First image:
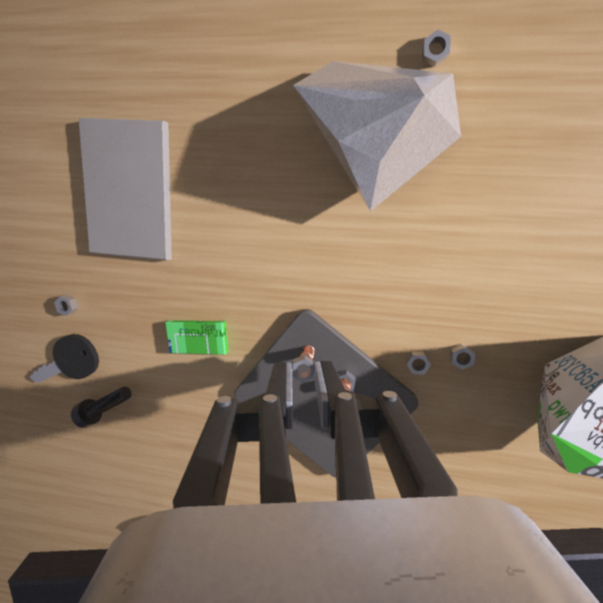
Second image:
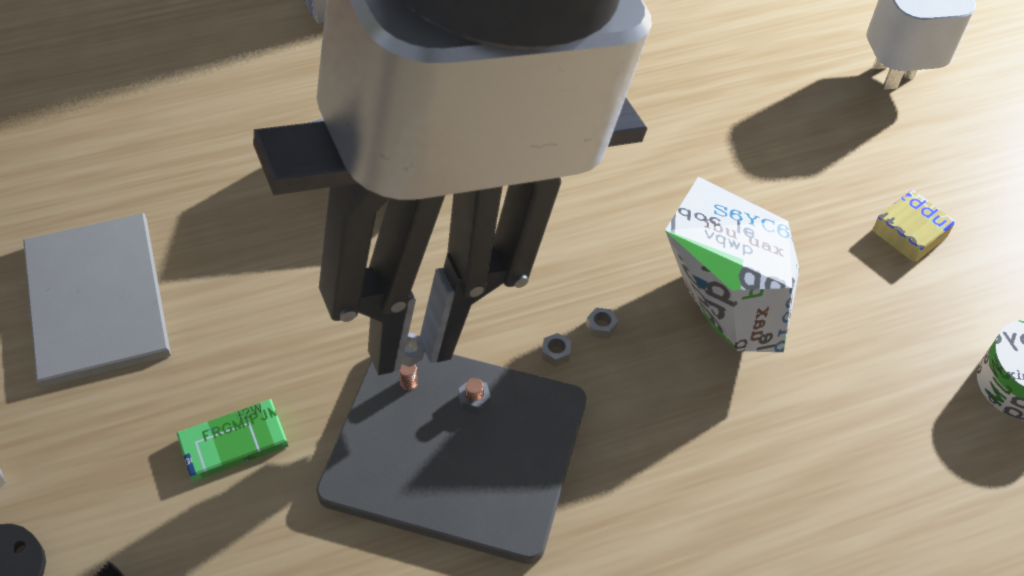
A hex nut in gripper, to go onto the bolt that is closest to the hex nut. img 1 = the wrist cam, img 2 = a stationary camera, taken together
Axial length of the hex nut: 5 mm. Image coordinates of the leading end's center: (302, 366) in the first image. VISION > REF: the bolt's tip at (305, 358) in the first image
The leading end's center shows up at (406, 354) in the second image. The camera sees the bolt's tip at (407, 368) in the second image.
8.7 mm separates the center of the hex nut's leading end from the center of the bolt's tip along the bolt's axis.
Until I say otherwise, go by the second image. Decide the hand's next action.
Swing the hex nut's tail end 11° to the left and 4° toward the viewer, pivoting on its leading end. Then push it straight on.
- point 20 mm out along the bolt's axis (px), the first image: (298, 377)
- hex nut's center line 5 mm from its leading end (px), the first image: (303, 370)
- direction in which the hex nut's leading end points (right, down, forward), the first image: [-0.04, -0.22, 0.97]
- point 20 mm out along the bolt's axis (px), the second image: (404, 334)
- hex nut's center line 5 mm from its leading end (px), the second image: (408, 344)
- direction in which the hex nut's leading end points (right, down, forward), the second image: [-0.21, 0.65, 0.73]
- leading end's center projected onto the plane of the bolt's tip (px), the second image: (407, 368)
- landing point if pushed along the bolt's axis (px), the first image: (305, 358)
